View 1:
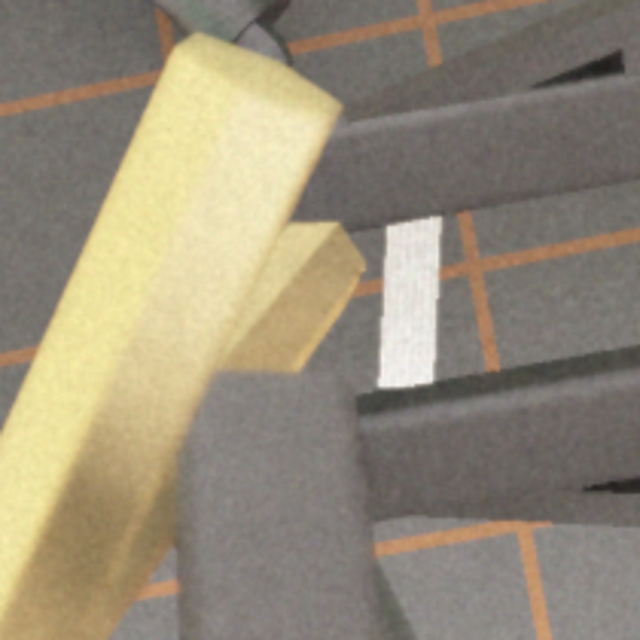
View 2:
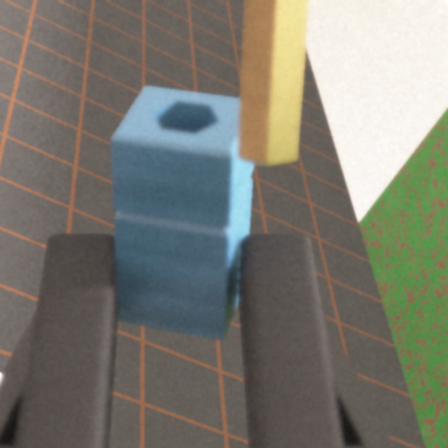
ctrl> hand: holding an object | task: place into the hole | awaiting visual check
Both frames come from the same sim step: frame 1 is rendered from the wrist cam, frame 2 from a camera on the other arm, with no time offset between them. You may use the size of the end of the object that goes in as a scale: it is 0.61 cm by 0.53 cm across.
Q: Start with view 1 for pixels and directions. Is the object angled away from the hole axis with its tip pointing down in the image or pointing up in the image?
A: Up

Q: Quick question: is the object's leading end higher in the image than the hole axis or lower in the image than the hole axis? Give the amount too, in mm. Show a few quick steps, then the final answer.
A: Tip at x=317, y=264, hole at x=202, y=398
Gap along the axis ≈ 0.7 mm
Pushed straight in, it lands at x=317, y=262
Its miss has a component of 137.5 px up in the image
Scale that way ≈ 15.8 px/mm
Offset = 137.5 / 15.8 = 8.7 mm
Final answer: 8.7 mm higher

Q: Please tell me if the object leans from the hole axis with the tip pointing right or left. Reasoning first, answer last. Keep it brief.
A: Tip at x=317, y=264
50 mm back along its center line: x=111, y=519
If it were straight, that would be at x=361, y=498
The difference has a component of 248.7 px left
At about 23.54 px/mm, that's 248.7 / 23.54 = 10.6 mm
Its rear end leans asin(10.6 / 50) = 12° that way, so its tip points right
Final answer: Right

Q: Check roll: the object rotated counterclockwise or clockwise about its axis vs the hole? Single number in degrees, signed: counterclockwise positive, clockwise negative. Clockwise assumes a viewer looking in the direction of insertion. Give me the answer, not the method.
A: -20

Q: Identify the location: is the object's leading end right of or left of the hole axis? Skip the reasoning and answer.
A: Right

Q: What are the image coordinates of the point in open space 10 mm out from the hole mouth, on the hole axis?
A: x=200, y=440

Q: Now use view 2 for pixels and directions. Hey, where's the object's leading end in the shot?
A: x=266, y=157

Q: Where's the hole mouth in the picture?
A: x=186, y=117

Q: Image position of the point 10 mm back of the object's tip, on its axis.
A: x=273, y=45

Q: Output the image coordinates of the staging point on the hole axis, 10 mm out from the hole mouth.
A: x=187, y=18

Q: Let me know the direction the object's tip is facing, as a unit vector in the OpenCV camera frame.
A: [-0.02, 0.89, 0.46]

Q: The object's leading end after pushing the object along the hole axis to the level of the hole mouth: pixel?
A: x=266, y=163

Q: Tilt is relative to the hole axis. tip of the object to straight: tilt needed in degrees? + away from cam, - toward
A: +12°

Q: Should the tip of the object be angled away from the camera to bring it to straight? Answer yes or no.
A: yes

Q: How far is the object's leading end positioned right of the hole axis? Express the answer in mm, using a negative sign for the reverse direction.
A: +7.7
